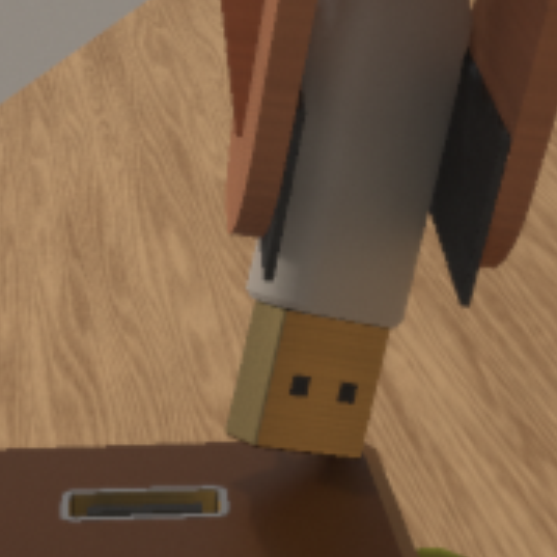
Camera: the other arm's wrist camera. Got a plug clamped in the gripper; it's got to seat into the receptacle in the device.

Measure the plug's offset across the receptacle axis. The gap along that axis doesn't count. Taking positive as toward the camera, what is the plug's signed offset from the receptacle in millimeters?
-6.9 mm
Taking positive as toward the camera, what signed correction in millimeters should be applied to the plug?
+6.9 mm
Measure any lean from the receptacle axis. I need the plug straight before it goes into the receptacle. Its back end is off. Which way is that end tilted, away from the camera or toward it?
Away from the camera.
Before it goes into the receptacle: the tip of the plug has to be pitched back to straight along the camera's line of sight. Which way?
Away from the lens
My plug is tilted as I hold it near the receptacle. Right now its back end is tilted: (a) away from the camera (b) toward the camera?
a
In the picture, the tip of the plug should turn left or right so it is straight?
right
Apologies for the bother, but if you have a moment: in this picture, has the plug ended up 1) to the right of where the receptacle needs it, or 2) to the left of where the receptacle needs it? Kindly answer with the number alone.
1
